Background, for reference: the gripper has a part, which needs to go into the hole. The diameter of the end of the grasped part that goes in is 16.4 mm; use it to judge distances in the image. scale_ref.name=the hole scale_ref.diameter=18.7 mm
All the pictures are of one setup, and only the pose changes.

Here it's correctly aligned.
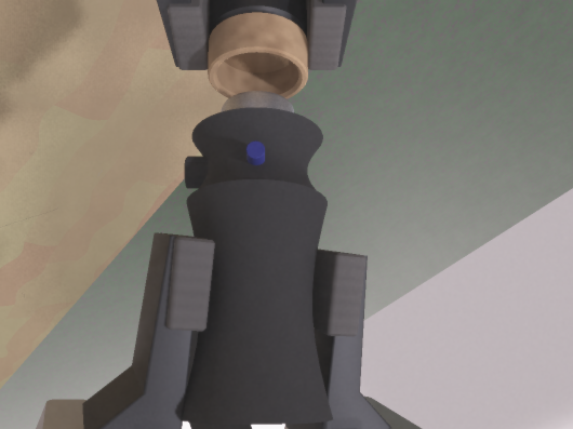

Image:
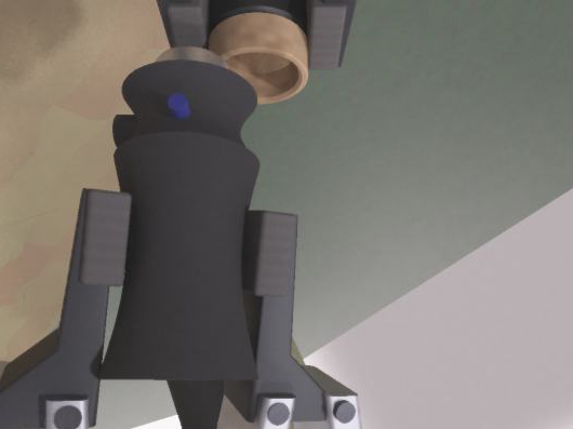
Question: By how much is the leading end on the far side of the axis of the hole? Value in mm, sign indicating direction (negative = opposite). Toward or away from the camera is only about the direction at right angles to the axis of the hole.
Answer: -3.1

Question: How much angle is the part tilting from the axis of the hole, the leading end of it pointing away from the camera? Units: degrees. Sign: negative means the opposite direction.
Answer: 0

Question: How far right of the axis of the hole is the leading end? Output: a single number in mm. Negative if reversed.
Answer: -14.7

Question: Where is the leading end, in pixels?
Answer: (191, 68)

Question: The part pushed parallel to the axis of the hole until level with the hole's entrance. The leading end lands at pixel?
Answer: (192, 67)

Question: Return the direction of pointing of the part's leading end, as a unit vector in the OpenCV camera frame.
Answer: [0.00, -0.97, 0.23]

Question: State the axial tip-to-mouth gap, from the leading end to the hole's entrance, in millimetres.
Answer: 0.2 mm

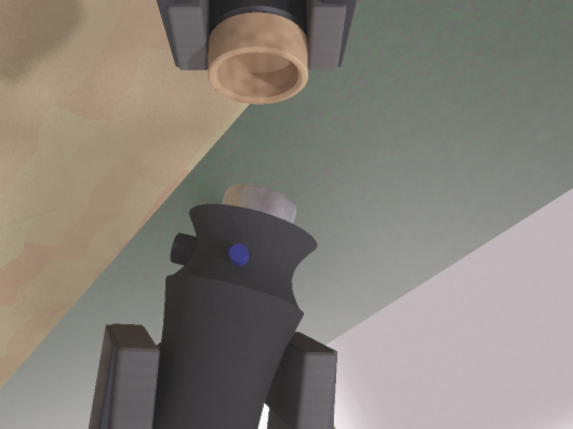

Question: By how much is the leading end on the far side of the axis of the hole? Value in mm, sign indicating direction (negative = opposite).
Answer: 3.8

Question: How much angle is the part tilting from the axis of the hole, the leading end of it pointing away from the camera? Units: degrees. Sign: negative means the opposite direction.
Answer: 1

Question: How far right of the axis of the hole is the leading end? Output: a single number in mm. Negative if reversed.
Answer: 0.9

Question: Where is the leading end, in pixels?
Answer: (261, 200)

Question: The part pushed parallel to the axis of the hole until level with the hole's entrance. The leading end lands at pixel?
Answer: (261, 88)

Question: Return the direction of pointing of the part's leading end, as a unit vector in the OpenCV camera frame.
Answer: [0.24, -0.94, 0.24]

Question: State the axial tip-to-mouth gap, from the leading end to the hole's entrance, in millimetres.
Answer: 27.6 mm

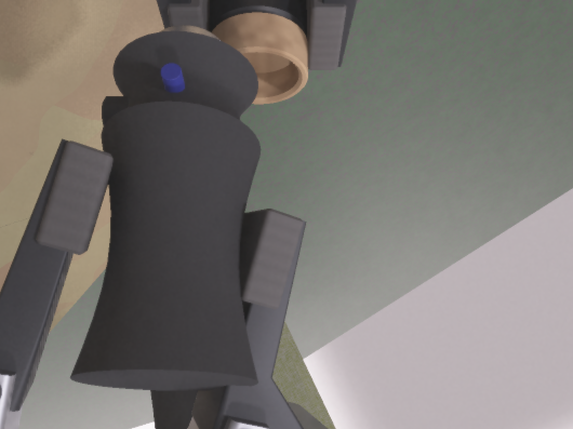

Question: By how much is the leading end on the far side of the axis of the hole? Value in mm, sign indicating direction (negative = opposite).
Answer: -9.7

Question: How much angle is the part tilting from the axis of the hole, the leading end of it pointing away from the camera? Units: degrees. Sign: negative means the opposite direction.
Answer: 6

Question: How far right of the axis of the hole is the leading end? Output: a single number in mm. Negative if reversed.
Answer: -15.0

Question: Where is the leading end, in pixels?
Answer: (189, 53)

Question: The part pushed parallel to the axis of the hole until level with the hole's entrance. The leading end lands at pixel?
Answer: (189, 49)

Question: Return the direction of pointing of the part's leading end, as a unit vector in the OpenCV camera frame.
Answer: [0.00, -0.94, 0.33]

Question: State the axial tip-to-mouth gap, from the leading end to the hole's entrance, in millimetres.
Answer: 1.0 mm

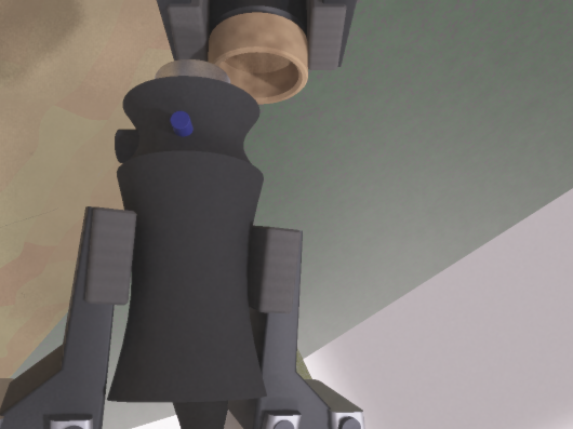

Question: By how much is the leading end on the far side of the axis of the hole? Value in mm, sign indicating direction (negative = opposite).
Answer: -4.0

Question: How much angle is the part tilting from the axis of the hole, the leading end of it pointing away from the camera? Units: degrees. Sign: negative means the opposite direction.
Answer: -2

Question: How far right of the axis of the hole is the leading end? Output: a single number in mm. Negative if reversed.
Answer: -14.4

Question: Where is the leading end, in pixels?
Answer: (193, 79)

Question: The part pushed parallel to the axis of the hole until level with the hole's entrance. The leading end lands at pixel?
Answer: (193, 65)

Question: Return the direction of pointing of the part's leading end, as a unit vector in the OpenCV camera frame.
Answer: [-0.02, -0.98, 0.20]

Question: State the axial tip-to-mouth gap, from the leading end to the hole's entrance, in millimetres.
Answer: 3.4 mm

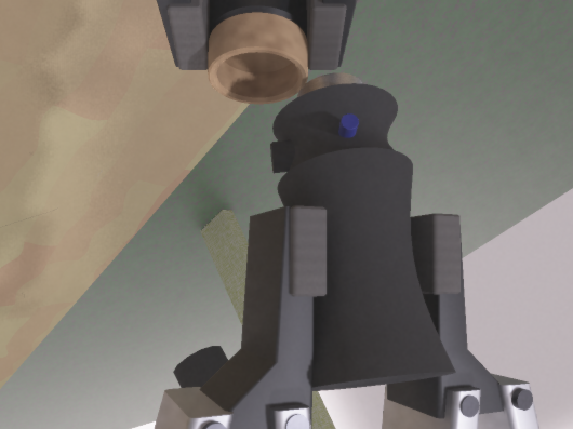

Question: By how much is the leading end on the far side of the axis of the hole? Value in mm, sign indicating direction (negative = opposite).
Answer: 5.2

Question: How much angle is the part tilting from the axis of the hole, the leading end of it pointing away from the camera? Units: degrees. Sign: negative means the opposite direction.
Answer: 3

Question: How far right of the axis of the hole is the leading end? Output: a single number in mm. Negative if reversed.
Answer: 16.6

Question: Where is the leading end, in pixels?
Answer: (330, 93)

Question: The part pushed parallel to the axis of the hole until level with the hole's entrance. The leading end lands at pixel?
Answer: (329, 89)

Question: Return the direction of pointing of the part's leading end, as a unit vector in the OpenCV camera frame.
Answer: [-0.11, -0.95, 0.29]

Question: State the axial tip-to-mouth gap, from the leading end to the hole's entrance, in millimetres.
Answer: 1.1 mm

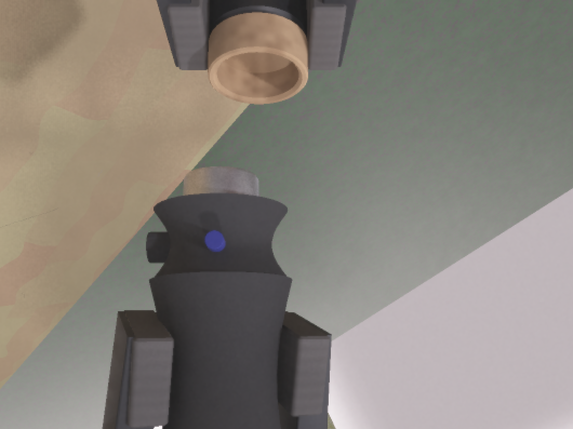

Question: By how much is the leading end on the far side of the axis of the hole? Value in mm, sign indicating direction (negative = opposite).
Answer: 1.4

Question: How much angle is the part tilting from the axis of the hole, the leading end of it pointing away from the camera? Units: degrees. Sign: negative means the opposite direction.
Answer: -4

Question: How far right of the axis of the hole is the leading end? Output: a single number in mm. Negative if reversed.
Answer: -7.8

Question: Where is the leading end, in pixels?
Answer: (221, 178)

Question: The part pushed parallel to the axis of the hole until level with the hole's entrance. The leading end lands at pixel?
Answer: (223, 81)

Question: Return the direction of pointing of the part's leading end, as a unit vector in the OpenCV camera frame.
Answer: [-0.02, -0.99, 0.16]

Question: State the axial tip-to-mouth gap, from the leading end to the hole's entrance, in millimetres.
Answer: 23.6 mm

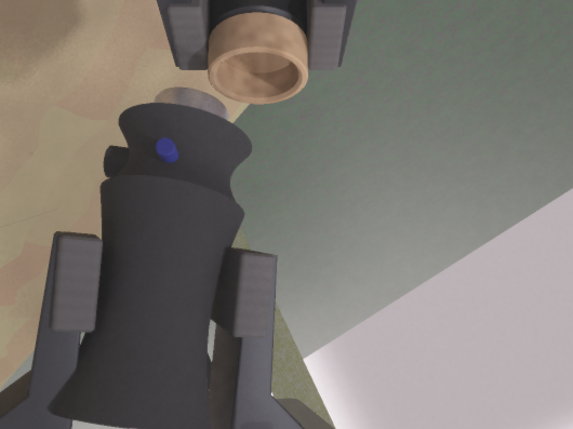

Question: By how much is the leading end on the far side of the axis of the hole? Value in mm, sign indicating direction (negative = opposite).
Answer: -1.0

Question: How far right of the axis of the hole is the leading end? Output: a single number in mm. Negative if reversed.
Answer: -14.5

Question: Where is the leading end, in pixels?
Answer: (192, 107)

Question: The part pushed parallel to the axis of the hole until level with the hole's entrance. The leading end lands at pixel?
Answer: (193, 73)

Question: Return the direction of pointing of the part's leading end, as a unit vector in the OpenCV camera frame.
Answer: [0.14, -0.96, 0.23]

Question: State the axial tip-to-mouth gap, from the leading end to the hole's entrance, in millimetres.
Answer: 8.3 mm
